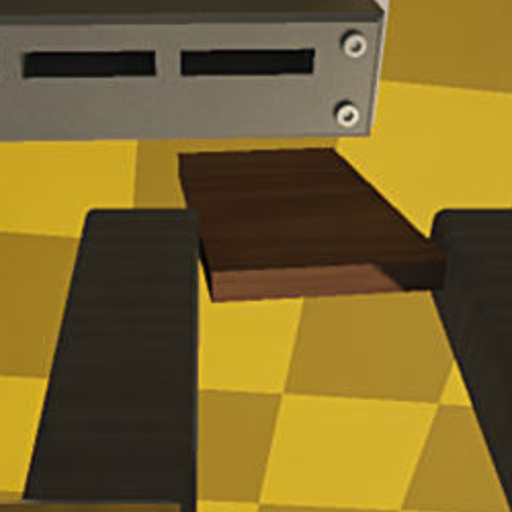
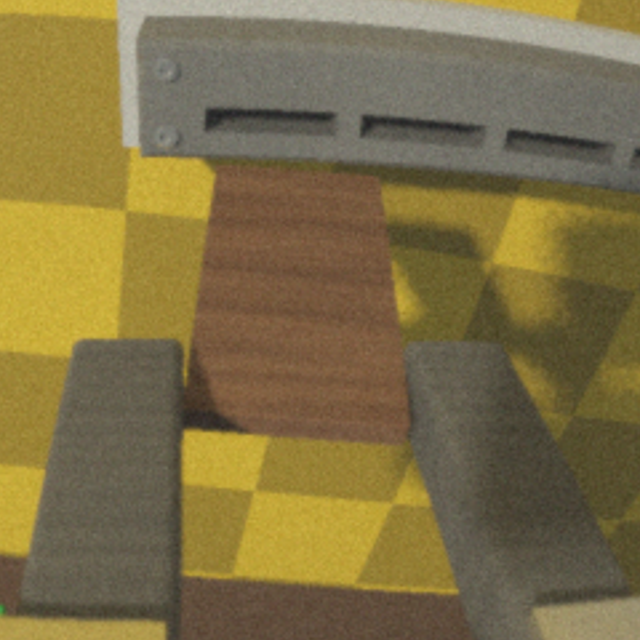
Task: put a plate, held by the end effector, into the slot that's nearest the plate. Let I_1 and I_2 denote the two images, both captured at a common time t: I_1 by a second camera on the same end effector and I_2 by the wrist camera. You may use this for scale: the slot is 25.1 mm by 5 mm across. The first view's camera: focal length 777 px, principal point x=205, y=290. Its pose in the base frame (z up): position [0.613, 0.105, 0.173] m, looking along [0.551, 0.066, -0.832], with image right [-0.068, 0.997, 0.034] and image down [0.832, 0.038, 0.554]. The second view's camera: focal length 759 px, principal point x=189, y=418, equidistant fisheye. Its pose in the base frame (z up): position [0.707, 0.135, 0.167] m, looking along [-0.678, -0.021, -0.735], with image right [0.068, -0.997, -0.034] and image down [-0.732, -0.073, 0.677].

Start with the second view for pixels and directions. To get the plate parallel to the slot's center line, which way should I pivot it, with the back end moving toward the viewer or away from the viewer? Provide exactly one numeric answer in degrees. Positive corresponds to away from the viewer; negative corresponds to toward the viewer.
-8

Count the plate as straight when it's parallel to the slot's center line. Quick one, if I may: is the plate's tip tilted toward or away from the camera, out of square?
Toward

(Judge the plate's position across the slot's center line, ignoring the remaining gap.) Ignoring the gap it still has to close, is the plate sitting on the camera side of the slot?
Yes

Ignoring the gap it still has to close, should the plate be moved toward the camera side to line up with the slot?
No

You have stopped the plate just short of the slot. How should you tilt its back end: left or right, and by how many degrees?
Right, 6°
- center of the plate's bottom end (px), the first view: x=255, y=161
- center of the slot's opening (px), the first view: x=247, y=62
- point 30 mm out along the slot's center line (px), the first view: x=262, y=122
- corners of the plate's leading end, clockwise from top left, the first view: x=177, y=152, x=332, y=146, x=331, y=169, x=178, y=175
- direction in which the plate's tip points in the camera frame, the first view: [-0.10, -0.41, 0.91]
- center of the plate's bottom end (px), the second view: x=297, y=179
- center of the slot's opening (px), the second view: x=271, y=121
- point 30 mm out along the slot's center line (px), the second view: x=282, y=188
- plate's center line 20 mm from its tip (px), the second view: x=297, y=266
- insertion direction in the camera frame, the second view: [0.03, -0.68, 0.74]
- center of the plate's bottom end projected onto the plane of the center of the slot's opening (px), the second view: x=280, y=102
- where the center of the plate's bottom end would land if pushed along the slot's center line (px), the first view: x=239, y=83
